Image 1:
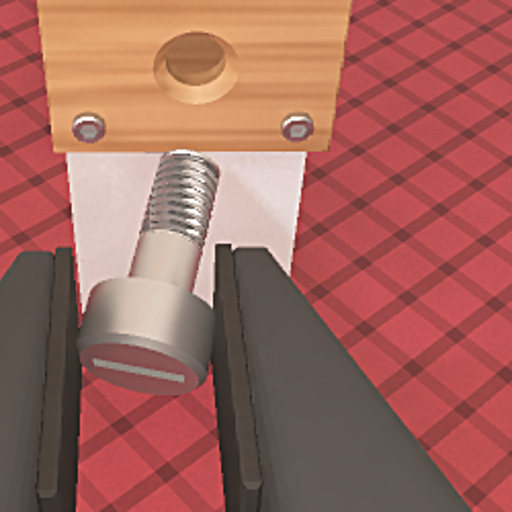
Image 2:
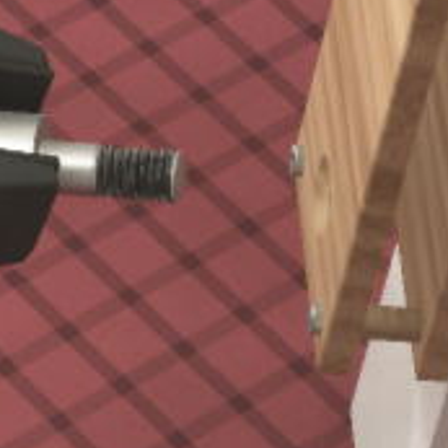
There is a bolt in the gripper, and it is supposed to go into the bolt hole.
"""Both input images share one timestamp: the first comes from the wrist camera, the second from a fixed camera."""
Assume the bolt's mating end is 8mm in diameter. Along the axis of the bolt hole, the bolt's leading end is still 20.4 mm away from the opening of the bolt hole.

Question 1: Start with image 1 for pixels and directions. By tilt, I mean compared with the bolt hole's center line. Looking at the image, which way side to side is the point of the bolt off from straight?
Right
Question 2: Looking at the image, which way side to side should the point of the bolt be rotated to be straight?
Left
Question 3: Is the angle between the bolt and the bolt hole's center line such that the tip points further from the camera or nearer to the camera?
Nearer
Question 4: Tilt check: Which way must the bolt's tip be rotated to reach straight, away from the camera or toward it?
The tip must be rotated 14° away from the camera.
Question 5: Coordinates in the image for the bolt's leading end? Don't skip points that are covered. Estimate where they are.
(190, 166)
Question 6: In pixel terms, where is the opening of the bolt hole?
(196, 69)
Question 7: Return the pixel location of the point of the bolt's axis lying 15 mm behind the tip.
(163, 271)
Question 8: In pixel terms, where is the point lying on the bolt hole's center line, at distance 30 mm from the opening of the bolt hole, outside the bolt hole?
(206, 223)
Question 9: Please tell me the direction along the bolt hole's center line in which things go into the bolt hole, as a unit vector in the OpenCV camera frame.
[-0.06, -0.76, 0.65]
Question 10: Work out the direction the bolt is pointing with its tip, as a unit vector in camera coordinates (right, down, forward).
[0.19, -0.88, 0.44]
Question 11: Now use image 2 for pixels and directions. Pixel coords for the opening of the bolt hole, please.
(322, 196)
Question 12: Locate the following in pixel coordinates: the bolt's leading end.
(180, 177)
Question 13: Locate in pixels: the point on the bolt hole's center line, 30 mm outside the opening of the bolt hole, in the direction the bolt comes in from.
(113, 182)
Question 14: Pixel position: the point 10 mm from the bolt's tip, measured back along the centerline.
(111, 171)
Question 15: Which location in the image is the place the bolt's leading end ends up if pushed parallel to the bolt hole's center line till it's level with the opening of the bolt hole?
(321, 186)
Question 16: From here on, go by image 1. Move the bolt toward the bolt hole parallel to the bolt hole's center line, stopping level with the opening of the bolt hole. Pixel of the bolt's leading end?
(184, 67)
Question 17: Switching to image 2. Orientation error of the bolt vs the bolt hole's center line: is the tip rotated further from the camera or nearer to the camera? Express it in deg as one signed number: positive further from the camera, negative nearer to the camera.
-20
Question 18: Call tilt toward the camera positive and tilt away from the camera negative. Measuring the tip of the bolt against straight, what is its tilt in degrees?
+20°
